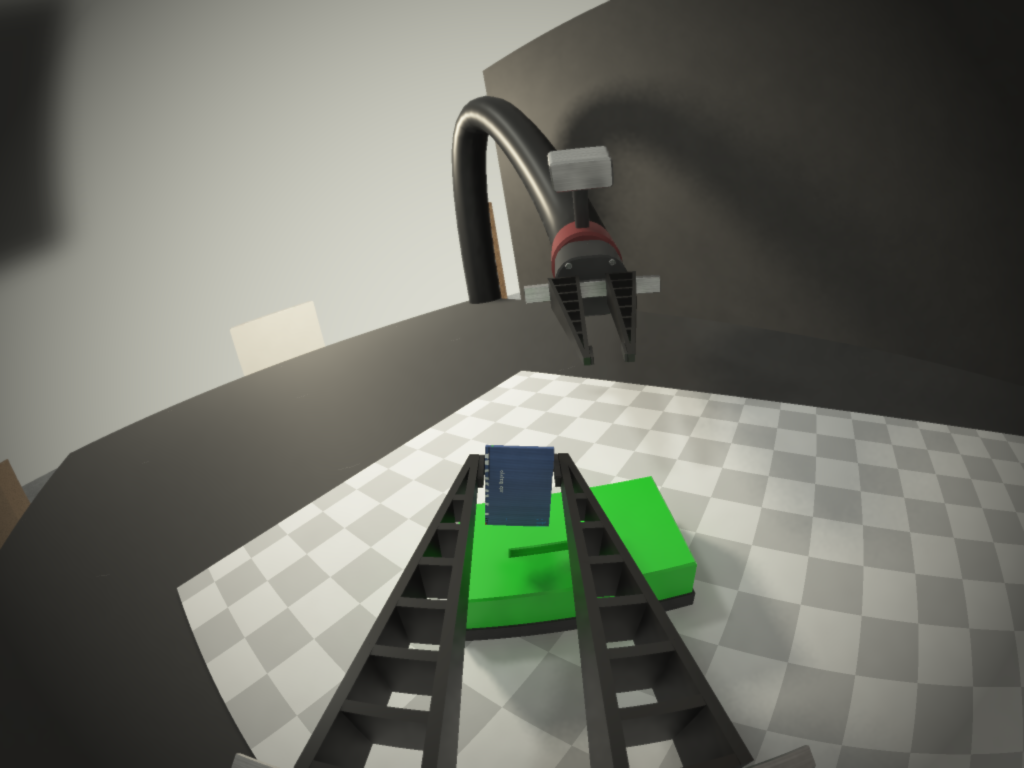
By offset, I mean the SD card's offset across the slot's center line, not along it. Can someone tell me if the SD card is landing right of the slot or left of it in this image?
It's landing left of it.

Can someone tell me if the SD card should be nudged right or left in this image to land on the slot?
It should be nudged right.

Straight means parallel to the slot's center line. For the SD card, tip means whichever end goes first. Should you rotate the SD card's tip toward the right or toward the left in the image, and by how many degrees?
Toward the right, 11°

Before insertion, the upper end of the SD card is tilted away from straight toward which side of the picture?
Right

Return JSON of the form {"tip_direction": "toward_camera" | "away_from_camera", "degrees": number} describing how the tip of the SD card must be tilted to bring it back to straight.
{"tip_direction": "away_from_camera", "degrees": 8}

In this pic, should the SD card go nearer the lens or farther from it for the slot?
Nearer
